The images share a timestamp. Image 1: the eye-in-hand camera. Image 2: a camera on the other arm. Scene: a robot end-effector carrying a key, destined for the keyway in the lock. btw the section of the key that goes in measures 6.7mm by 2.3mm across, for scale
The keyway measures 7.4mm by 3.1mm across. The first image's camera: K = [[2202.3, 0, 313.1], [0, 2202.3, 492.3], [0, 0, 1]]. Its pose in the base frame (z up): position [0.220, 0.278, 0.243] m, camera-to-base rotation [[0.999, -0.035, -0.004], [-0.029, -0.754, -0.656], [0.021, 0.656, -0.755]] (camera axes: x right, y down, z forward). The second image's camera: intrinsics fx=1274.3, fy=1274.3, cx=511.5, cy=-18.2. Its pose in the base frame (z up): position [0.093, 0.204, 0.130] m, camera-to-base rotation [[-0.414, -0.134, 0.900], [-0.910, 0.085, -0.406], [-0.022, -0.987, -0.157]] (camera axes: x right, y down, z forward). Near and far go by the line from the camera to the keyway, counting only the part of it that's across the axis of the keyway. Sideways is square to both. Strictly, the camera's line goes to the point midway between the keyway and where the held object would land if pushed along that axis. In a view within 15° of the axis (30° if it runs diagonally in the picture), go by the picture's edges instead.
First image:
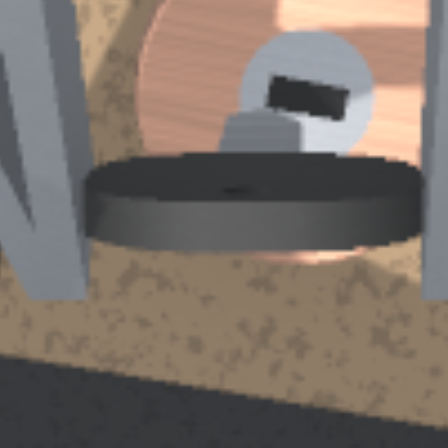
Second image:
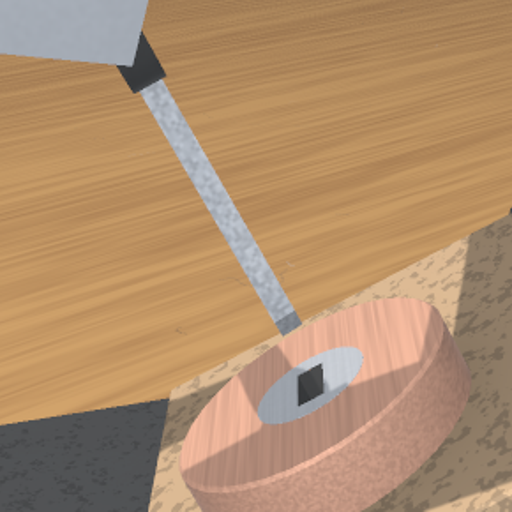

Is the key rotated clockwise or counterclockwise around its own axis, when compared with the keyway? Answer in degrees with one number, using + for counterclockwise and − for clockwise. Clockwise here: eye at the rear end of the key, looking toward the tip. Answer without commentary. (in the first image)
11
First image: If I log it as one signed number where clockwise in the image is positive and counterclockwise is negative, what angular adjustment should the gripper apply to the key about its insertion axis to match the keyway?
11°
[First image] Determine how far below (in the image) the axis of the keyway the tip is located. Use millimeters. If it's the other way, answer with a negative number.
1.1
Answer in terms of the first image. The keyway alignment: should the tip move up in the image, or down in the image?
up
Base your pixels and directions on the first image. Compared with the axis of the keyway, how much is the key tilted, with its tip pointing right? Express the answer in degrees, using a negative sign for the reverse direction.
6
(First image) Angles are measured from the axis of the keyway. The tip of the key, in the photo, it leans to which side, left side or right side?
right
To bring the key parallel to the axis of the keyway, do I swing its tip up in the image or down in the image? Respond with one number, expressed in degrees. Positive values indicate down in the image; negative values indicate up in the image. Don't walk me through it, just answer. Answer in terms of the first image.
-1
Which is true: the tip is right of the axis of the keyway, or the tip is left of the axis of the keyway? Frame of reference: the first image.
left
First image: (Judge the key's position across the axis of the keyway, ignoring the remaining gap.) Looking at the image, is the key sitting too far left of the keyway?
Yes
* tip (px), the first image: [267, 123]
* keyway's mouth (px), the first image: [307, 98]
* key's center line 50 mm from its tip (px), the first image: [251, 216]
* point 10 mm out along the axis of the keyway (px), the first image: [319, 112]
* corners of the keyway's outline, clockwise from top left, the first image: [271, 74], [349, 89], [343, 121], [265, 107]
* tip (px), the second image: [290, 326]
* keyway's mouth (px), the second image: [310, 384]
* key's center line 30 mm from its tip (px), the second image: [150, 84]
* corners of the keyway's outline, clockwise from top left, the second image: [297, 375], [322, 362], [324, 393], [298, 407]
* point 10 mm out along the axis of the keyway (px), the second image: [267, 307]
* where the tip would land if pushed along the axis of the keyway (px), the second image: [328, 394]
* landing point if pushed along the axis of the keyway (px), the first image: [258, 110]
